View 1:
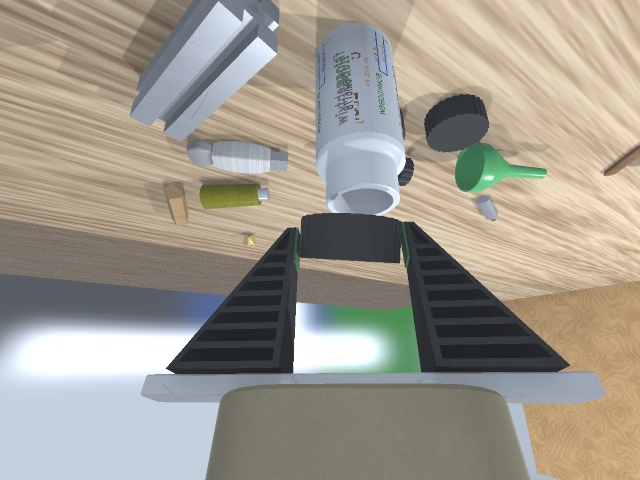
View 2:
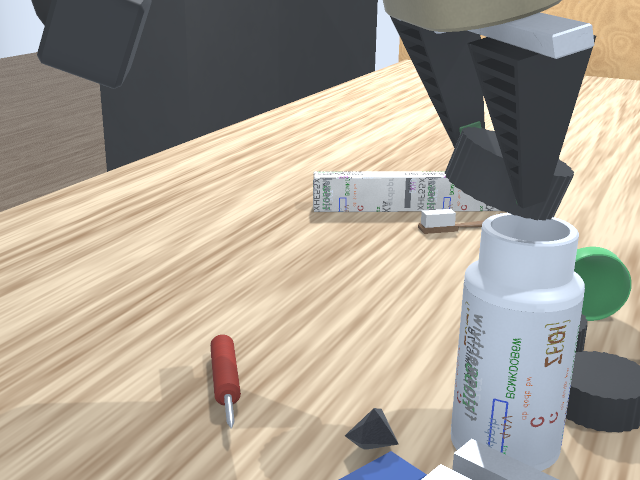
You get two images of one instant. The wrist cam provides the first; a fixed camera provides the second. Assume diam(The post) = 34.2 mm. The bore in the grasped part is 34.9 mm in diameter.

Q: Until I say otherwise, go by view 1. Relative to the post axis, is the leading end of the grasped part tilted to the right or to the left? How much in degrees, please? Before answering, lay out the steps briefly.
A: Leading end at [350, 220]
10 mm back along its center line: [349, 245]
If it were straight, that would be at [351, 244]
The difference has a component of 2.7 px to the left
At about 2.54 px/mm, that's 2.7 / 2.54 = 1.1 mm
Its tail end leans asin(1.1 / 10) = 6° that way, so its leading end points to the right
Answer: Right, 6°
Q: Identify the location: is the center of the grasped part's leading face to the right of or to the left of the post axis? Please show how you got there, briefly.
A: Leading end at [350, 220], post at [362, 203]
Gap along the axis ≈ 15.9 mm
Pushed straight on, it lands at [349, 186]
Its miss has a component of 12.6 px to the left
Scale that way ≈ 2.27 px/mm
Offset = 12.6 / 2.27 = 5.6 mm
Answer: Left
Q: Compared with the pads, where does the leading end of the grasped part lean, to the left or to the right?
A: Right
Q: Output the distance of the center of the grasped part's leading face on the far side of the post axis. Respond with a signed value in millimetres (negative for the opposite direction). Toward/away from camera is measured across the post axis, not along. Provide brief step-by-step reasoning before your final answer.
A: View 1: leading end at [350, 220], post at [362, 203]
View 2: leading end at [499, 193], post at [530, 227]
Let g be the gap along the axis, d the offset away from view 1's camera, and s the offset to the right in view 1
s ≈ -5.5 mm
In view 1 it looks 6.5 mm out along the axis: 0.89 g + 0.46 d + 0.01 s = 6.5
In view 2 it looks -11.6 mm across the axis (right is positive): 0.86 d - 0.51 s = -11.6
Solving: g = 16.0 mm, d = -16.8 mm
Answer: -16.8
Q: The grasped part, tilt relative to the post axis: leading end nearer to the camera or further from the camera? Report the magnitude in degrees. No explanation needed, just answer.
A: Nearer, 16°
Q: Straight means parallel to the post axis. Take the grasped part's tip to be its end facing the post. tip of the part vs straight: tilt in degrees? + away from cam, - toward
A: -16°
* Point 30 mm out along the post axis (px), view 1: [366, 265]
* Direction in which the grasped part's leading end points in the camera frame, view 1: [0.06, -1.00, 0.07]
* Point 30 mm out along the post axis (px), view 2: [539, 146]
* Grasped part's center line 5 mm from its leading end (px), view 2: [504, 180]
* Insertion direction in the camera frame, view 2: [-0.02, 0.93, 0.37]
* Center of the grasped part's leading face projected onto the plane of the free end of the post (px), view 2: [494, 236]
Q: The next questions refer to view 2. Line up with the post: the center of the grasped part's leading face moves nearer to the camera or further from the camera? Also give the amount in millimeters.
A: Further, 13.0 mm
